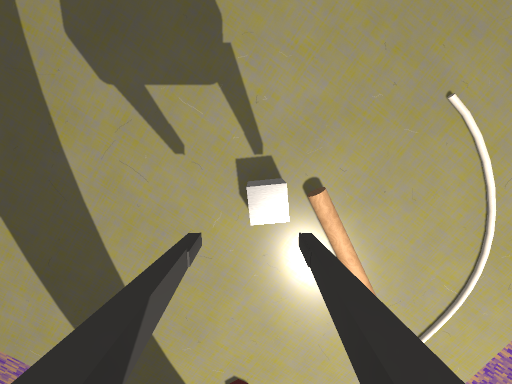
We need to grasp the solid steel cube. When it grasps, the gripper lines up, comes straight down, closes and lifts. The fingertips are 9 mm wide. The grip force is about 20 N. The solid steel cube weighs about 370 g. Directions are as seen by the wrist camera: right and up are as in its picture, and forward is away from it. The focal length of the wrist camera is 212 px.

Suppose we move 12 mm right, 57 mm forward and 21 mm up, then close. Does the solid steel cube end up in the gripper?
Yes

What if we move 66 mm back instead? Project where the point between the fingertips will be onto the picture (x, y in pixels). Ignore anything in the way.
[245, 280]

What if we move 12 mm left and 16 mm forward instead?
[234, 234]

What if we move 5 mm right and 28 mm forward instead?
[257, 231]

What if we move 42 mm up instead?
[250, 177]

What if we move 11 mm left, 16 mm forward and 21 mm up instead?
[235, 206]

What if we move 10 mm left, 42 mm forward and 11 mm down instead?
[239, 240]

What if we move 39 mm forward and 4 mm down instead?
[251, 233]

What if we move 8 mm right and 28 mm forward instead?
[260, 231]
